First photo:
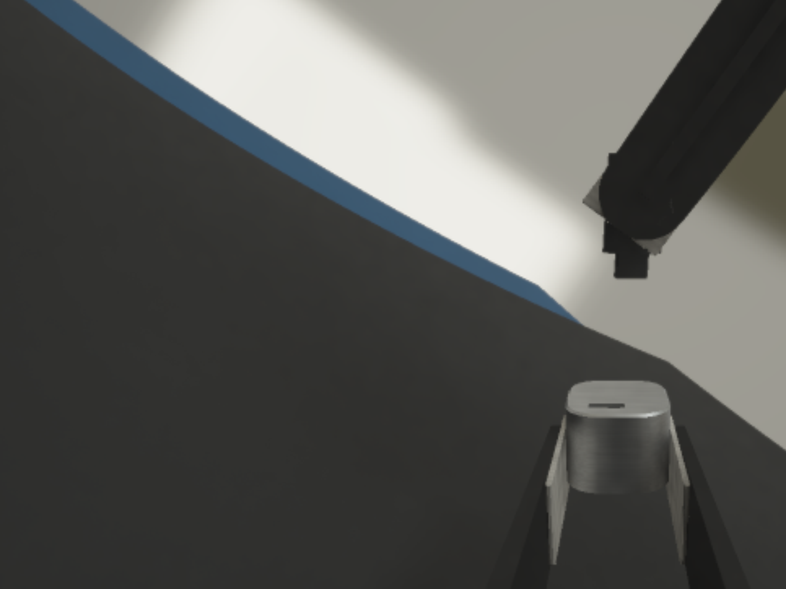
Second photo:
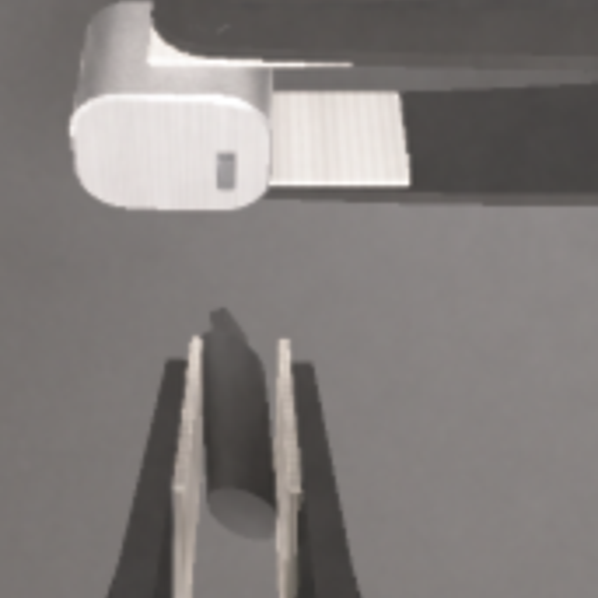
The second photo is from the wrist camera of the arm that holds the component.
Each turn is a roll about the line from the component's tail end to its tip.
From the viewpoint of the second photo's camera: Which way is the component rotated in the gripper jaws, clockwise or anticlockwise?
anticlockwise
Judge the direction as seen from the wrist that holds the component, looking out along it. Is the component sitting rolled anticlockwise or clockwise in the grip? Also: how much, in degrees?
anticlockwise, 23°
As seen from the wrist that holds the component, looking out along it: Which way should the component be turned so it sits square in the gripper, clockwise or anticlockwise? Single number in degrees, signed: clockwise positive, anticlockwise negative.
23
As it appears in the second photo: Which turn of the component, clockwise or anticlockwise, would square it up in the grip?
clockwise
